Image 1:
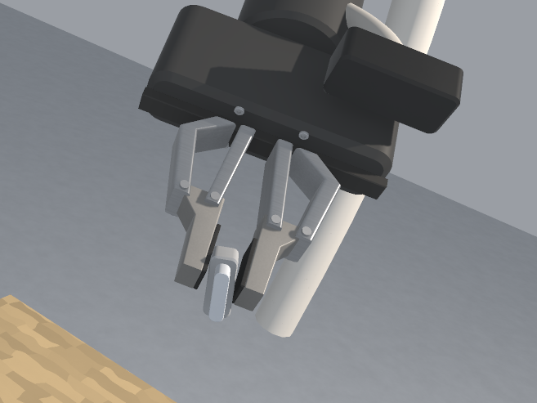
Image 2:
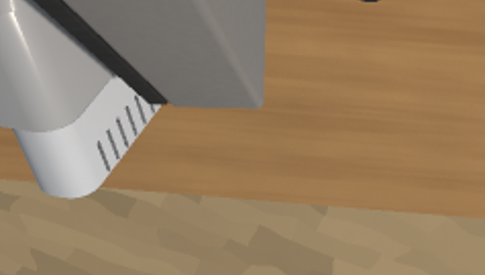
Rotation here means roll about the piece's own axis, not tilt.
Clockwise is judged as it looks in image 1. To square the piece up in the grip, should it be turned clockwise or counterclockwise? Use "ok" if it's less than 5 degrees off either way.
Clockwise
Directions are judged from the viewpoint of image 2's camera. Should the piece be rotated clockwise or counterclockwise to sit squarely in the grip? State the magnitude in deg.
Counterclockwise, 13 degrees
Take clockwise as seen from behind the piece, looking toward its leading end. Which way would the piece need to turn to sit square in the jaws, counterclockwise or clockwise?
Counterclockwise
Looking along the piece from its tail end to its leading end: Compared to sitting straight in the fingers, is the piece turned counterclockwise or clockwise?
Clockwise
